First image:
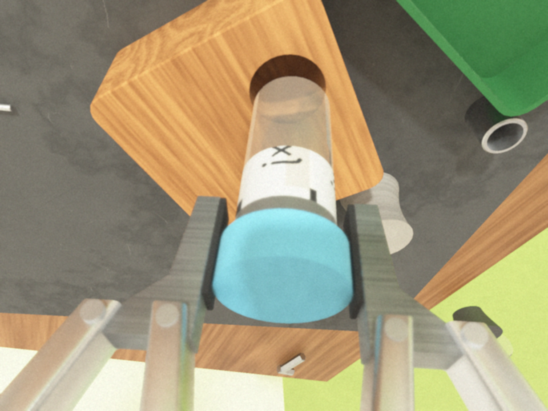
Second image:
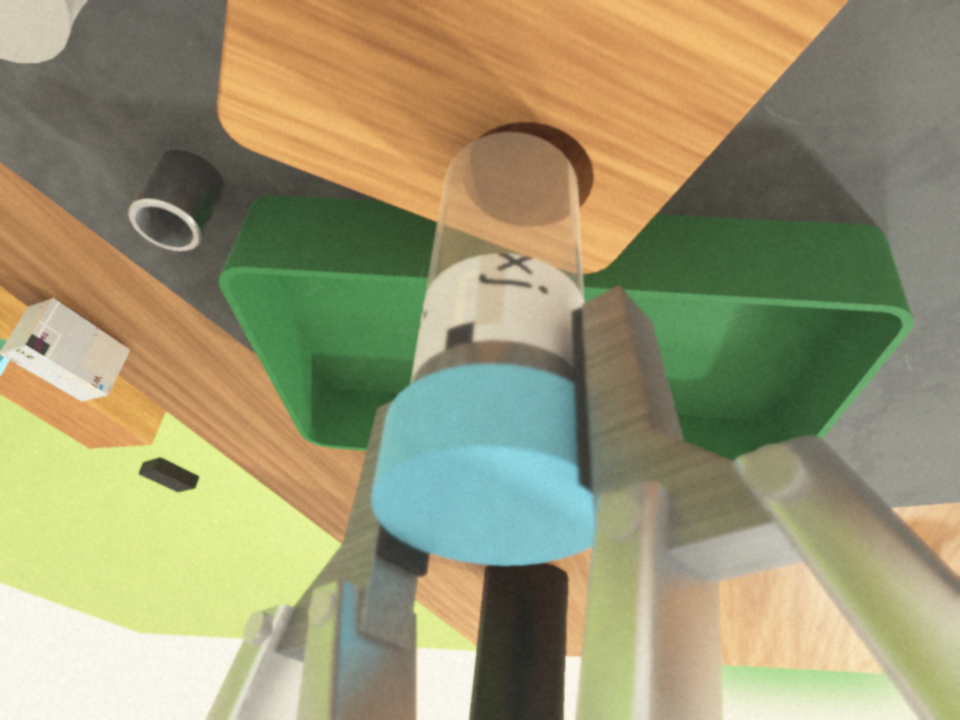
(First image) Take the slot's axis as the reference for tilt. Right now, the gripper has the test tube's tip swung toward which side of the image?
Right
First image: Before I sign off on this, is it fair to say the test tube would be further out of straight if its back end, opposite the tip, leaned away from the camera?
Yes
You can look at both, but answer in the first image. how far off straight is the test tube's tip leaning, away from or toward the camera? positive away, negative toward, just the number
-2°
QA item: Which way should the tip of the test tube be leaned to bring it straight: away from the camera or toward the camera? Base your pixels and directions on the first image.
The tip should be leaned 2° away from the camera.
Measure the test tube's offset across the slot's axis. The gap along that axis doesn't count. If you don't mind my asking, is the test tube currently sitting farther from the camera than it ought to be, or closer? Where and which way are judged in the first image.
farther
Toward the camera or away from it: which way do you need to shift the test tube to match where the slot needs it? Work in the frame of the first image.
Toward
